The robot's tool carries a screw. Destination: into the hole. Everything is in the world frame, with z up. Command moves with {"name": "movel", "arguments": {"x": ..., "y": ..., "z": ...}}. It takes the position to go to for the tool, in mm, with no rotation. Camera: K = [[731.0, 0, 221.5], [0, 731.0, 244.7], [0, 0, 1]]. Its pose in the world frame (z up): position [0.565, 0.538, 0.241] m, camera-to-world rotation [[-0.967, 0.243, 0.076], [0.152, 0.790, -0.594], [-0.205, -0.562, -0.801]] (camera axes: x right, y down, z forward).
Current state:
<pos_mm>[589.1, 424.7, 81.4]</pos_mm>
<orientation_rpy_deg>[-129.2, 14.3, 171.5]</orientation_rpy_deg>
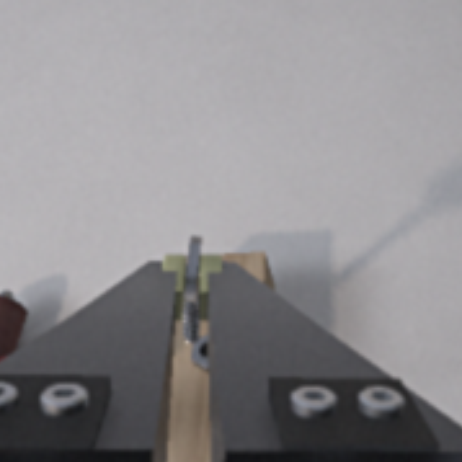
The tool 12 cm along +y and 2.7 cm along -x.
{"name": "movel", "arguments": {"x": 562.1, "y": 544.7, "z": 81.4}}
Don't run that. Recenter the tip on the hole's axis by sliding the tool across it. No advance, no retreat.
{"name": "movel", "arguments": {"x": 587.4, "y": 420.9, "z": 81.4}}
